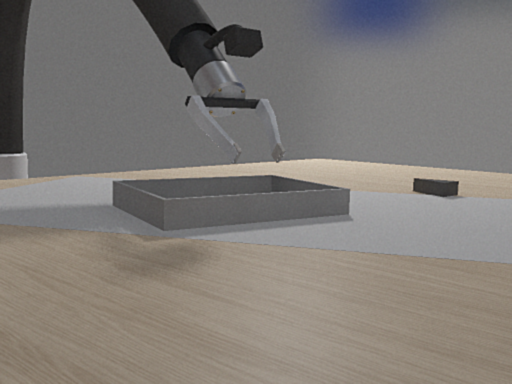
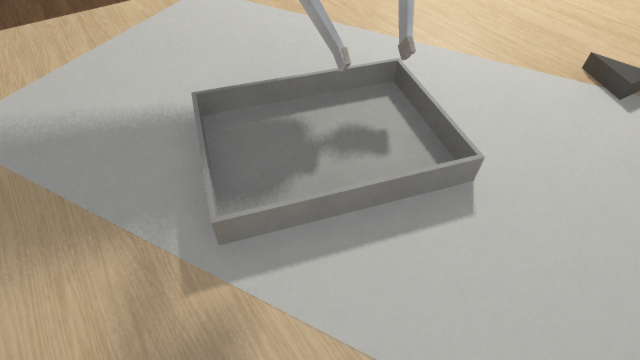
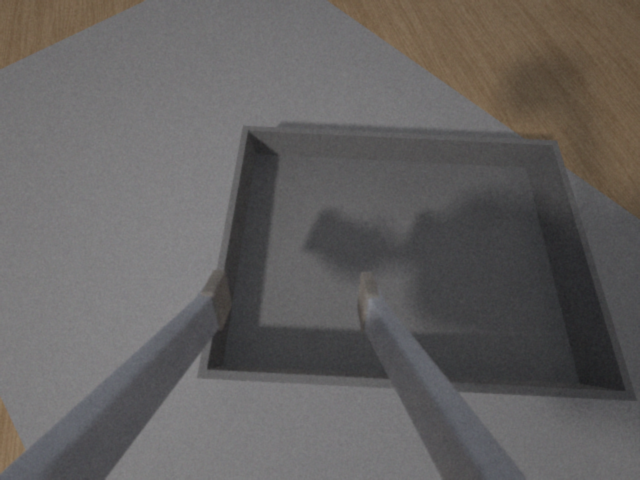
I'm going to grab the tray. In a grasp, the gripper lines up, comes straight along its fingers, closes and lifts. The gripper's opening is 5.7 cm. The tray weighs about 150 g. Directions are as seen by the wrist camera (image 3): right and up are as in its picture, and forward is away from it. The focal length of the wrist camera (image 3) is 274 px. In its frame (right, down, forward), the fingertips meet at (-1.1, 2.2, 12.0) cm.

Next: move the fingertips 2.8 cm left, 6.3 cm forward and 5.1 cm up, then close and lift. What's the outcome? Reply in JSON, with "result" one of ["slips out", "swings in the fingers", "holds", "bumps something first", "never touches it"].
{"result": "holds"}

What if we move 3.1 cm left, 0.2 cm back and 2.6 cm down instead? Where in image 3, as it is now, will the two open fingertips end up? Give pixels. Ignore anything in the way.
(156, 350) and (288, 351)

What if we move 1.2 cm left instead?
(200, 288) and (330, 290)
